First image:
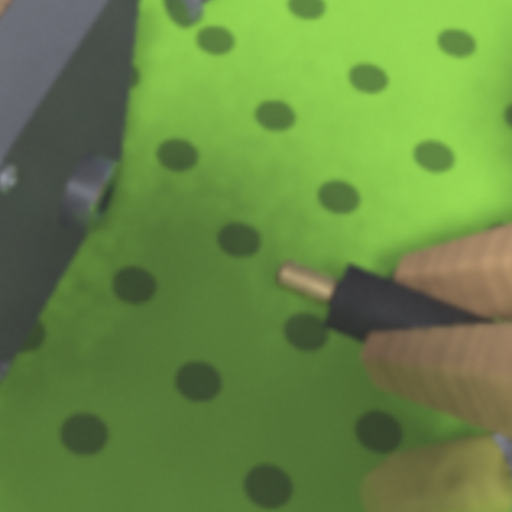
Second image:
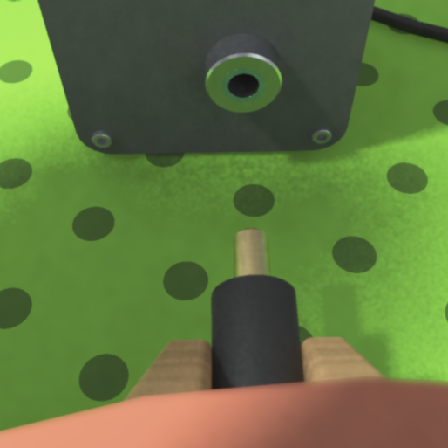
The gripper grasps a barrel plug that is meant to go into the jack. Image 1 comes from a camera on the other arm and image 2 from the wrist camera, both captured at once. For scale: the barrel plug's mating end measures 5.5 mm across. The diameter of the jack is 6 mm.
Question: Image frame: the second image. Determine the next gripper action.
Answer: It's lined up and straight, so guide it straight in.
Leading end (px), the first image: x=278, y=270
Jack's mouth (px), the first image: x=105, y=200
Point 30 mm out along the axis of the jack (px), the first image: x=257, y=262
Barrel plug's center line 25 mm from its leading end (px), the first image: x=411, y=325
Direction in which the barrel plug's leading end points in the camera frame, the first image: [-0.90, -0.37, 0.21]
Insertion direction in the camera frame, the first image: [-0.91, -0.37, 0.21]
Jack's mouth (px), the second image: x=243, y=85
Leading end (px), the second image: x=250, y=234
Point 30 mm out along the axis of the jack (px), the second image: x=249, y=213
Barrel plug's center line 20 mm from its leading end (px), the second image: x=256, y=353
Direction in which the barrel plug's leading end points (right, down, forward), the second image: [-0.01, -0.82, 0.57]
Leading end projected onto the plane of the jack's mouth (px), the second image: x=243, y=85
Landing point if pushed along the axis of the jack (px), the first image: x=105, y=199
